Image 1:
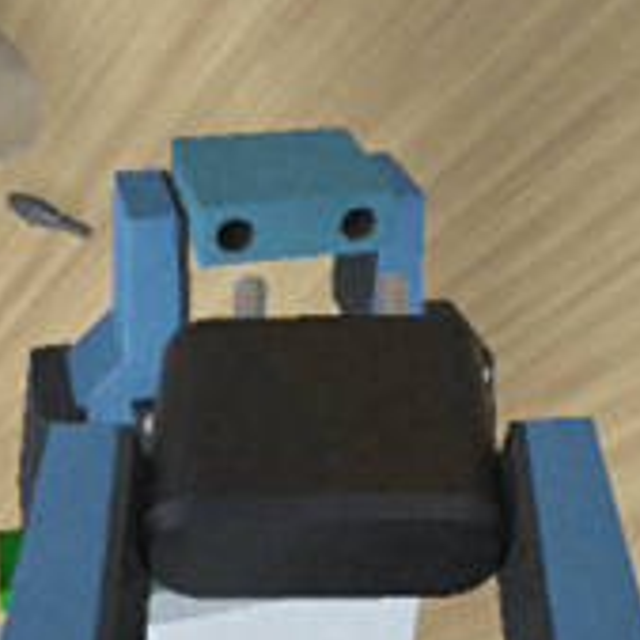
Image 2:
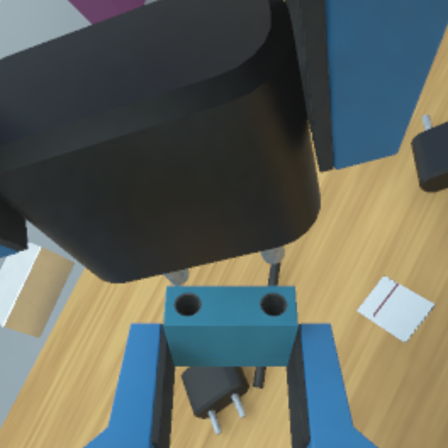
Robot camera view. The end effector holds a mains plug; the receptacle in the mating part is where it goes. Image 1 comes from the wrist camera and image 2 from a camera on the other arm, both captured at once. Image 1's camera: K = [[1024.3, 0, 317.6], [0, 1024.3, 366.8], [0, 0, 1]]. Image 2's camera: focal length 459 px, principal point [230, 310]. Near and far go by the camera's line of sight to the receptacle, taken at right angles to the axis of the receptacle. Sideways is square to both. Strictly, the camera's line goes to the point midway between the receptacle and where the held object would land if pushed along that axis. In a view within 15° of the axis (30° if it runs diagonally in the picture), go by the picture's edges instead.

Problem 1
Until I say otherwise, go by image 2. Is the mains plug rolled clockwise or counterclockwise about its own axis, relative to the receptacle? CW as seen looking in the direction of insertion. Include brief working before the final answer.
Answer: Across its tip, its midline runs from [170, 278] to [285, 252]
Matched to the receptacle, that would run from [170, 274] to [285, 257]
So it's rolled about 5° counterclockwise
Answer: counterclockwise

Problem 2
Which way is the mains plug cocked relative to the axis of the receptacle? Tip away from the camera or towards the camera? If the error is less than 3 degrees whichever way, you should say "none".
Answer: away

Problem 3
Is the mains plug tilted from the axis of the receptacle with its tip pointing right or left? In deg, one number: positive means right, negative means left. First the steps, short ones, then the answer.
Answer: Tip at [226, 266]
30 mm back along its center line: [163, 165]
If it were straight, that would be at [224, 140]
The difference has a component of 60.7 px left
At about 7.39 px/mm, that's 60.7 / 7.39 = 8.2 mm
Its tail end leans asin(8.2 / 30) = 16° that way, so its tip points right
Answer: 16
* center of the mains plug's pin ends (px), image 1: [320, 283]
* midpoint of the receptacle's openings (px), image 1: [297, 230]
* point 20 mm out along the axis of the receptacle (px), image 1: [338, 303]
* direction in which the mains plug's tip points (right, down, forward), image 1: [0.00, -0.68, 0.73]
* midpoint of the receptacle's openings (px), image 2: [230, 304]
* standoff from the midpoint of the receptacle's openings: 14.9 mm
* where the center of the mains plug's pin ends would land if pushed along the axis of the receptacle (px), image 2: [226, 304]
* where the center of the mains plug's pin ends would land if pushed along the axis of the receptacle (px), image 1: [291, 230]
